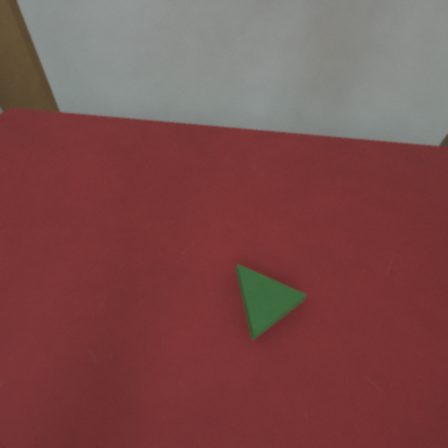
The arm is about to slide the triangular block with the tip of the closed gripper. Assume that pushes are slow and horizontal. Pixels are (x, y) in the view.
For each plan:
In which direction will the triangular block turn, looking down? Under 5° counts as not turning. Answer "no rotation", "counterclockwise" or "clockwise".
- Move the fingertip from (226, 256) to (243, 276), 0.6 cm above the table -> no rotation
